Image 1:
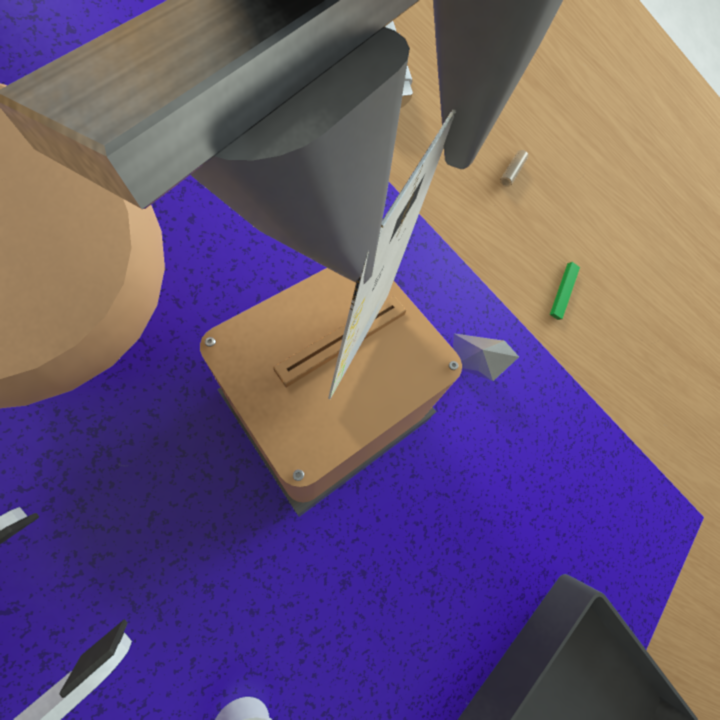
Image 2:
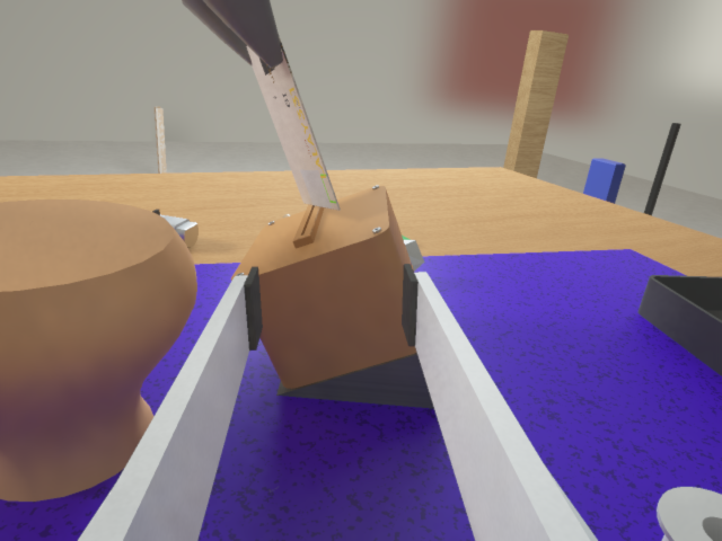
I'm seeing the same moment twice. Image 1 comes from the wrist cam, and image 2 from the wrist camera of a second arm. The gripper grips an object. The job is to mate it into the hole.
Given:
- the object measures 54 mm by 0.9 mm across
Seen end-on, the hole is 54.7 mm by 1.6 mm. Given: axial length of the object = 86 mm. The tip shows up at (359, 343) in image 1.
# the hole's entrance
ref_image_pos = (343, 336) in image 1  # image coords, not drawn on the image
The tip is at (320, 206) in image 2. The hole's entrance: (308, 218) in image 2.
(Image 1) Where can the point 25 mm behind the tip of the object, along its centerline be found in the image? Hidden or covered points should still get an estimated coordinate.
(370, 311)

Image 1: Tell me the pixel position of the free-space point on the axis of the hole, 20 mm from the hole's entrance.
(347, 311)

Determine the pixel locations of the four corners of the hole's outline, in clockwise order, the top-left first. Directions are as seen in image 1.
(287, 367), (391, 305), (393, 308), (289, 370)

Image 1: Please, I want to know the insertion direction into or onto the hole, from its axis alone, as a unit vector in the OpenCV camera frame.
[-0.11, 0.41, 0.91]

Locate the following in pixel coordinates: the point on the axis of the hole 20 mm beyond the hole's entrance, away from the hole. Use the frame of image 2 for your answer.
(294, 182)

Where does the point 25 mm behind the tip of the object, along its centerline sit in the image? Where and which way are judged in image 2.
(303, 160)

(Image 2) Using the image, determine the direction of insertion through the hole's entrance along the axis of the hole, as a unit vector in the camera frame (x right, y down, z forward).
[0.33, 0.87, 0.36]

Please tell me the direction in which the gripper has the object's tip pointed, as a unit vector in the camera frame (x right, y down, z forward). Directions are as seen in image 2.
[0.32, 0.89, 0.32]

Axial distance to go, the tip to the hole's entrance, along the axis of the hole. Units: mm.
3.3 mm

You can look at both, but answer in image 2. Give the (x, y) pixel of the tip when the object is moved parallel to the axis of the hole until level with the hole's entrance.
(322, 212)

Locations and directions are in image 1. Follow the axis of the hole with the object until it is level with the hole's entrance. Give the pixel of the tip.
(358, 347)

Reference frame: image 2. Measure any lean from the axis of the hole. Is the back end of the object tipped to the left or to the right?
right

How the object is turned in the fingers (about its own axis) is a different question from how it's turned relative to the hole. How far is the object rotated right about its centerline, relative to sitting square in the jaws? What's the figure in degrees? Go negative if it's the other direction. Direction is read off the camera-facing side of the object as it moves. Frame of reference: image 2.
10

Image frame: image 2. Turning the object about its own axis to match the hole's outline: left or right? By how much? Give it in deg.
28 degrees left

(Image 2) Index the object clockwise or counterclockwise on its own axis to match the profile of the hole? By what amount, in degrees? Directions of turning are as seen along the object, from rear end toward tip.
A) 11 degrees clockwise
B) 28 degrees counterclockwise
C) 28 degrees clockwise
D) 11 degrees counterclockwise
C

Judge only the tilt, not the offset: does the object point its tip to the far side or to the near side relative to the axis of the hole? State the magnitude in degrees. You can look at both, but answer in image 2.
2 degrees to the near side

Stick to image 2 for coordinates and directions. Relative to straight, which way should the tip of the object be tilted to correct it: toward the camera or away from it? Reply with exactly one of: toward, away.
away

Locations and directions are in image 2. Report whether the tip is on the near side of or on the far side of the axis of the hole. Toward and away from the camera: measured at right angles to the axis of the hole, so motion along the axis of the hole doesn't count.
far side

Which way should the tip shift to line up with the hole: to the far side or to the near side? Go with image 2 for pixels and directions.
near side

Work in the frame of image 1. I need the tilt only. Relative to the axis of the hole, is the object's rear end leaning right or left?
right

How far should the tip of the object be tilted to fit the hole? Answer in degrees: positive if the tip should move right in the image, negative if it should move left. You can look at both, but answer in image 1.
+2°
